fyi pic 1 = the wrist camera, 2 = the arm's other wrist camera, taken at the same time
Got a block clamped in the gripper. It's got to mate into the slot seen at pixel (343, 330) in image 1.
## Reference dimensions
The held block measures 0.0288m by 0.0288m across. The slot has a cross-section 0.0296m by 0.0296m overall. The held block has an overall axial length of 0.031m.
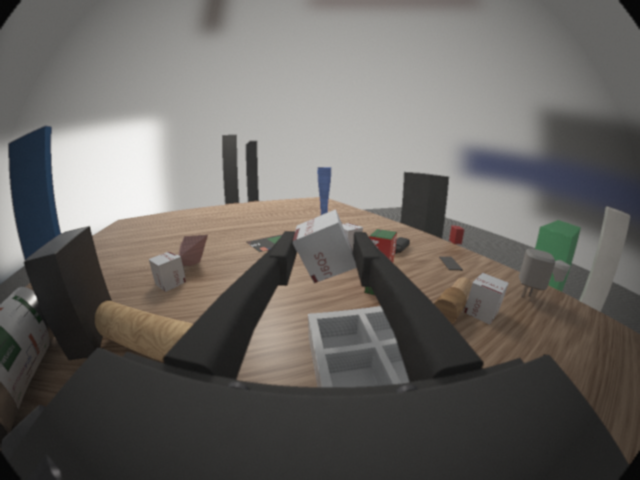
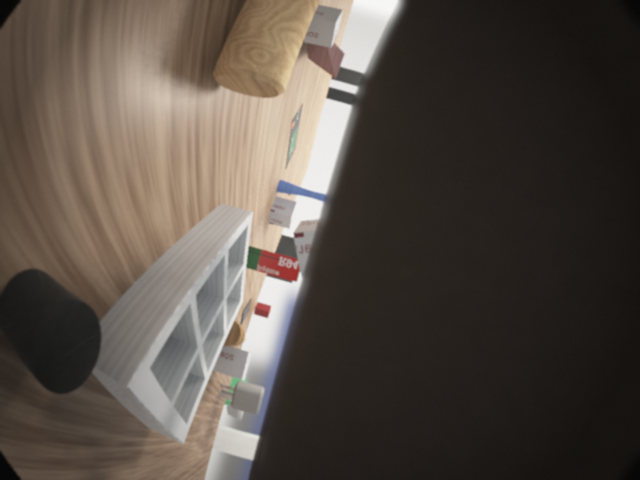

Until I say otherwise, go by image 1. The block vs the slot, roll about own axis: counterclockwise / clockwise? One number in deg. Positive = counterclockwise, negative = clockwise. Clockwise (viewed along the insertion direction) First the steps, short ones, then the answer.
Across its leading end, its midline runs from x=314, y=272 to x=354, y=257
Matched to the slot, that would run from x=314, y=274 to x=353, y=255
So it's rolled about 10° clockwise
Final answer: -10
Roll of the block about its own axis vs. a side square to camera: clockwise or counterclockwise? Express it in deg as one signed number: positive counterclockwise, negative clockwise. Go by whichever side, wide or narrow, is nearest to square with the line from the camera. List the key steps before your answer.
Across its leading end, its midline runs from x=314, y=272 to x=354, y=257
Square to the camera, that would run from x=314, y=274 to x=354, y=255
So it's rolled about 9° clockwise
Final answer: -9
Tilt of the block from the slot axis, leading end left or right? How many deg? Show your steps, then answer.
Leading end at x=334, y=265
30 mm back along its center line: x=316, y=225
If it were straight, that would be at x=335, y=221
The difference has a component of 19.1 px left
At about 1.6 px/mm, that's 19.1 / 1.6 = 11.9 mm
Its rear end leans asin(11.9 / 30) = 23° that way, so its leading end points right
Final answer: Right, 23°
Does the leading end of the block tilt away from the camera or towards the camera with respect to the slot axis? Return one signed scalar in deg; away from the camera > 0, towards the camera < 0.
5
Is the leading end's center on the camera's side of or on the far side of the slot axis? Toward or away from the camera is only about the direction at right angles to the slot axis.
Far side
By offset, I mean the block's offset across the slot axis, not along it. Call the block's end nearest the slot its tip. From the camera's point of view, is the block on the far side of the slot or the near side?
The far side
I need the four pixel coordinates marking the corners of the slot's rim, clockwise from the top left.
x=316, y=318, x=358, y=314, x=372, y=342, x=323, y=348
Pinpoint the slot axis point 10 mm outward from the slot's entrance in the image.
x=343, y=317
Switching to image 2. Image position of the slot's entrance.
x=237, y=258
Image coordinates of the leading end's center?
x=300, y=247
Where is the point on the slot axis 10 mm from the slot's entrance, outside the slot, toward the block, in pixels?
x=253, y=262
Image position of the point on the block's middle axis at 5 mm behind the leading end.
x=308, y=246
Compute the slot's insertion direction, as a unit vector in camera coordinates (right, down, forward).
[-0.96, -0.26, -0.06]
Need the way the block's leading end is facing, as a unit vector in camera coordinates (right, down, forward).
[-0.99, 0.11, 0.12]
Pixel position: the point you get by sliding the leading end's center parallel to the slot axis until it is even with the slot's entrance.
x=252, y=234
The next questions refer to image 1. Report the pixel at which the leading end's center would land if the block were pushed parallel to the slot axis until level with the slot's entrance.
x=333, y=306
